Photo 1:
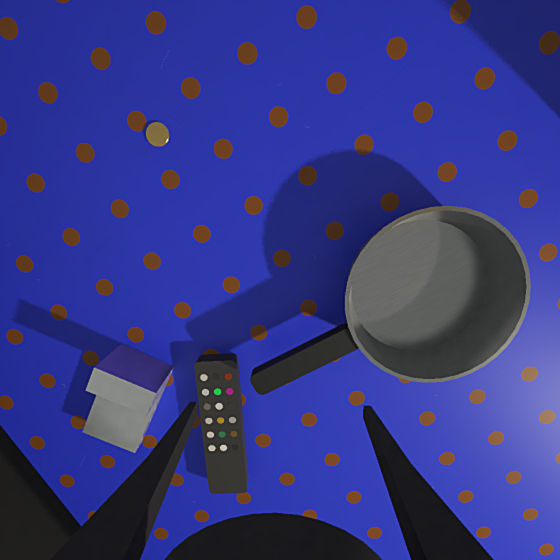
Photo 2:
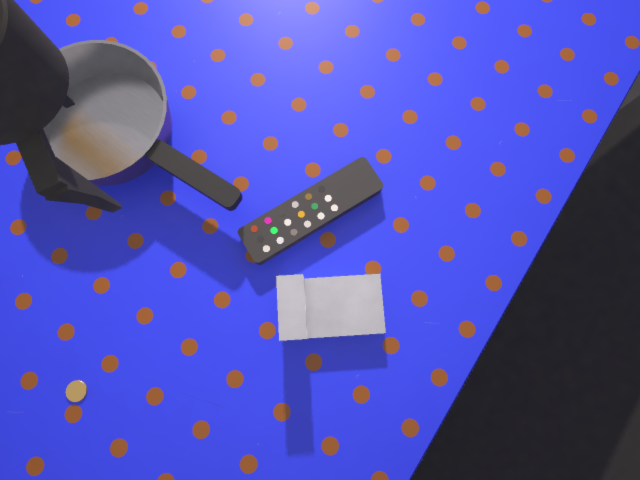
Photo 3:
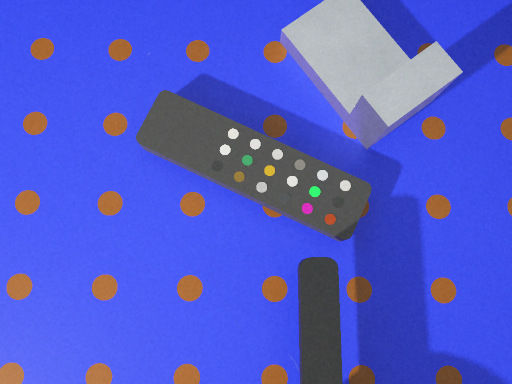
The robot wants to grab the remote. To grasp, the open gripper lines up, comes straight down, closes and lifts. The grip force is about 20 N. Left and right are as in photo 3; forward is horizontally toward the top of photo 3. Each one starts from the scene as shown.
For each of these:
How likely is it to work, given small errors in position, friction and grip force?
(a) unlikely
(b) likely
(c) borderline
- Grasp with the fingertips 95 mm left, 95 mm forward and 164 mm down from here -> a
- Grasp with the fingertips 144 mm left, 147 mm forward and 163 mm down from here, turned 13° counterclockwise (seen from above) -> b
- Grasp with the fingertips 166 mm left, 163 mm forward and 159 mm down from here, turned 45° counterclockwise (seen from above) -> a
